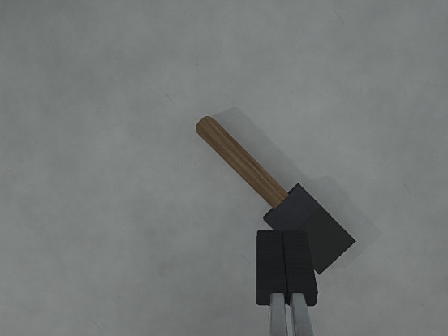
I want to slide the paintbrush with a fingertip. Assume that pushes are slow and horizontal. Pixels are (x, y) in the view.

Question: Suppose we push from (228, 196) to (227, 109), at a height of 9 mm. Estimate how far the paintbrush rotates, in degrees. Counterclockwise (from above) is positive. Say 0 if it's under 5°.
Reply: -19
